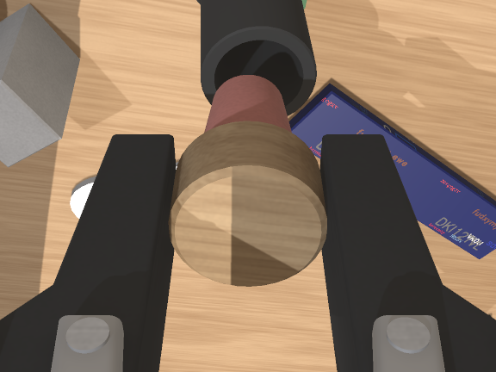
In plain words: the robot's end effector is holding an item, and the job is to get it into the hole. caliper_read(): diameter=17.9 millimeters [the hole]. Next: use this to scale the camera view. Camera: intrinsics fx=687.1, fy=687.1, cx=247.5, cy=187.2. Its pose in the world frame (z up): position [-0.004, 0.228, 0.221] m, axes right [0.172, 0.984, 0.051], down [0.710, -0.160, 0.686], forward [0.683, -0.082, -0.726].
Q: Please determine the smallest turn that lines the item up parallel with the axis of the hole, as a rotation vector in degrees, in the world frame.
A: [-2, 7, 0]
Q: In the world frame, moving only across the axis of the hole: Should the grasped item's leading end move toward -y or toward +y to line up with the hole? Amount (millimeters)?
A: +y, 2.7 mm
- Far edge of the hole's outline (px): (262, 114)
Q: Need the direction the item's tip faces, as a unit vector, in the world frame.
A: [0.12, 0.03, -0.99]
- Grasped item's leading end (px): (248, 106)
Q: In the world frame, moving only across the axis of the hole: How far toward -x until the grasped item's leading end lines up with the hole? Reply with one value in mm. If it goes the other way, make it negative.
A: +0.5
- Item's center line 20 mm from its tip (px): (248, 166)
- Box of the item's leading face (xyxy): [212, 74, 283, 136]
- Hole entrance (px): (258, 79)
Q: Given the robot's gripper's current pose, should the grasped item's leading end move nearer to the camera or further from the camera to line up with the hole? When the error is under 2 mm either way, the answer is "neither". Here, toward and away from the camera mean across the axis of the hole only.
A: neither
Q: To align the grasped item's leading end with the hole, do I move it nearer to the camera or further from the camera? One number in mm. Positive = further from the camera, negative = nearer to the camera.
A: -0.8
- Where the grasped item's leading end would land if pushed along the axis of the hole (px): (246, 83)
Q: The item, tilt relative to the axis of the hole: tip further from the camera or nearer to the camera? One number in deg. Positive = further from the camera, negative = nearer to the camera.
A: +6.5
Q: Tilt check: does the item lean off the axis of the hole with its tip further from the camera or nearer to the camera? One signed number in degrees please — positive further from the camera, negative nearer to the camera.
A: +6.5
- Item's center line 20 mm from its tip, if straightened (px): (253, 176)
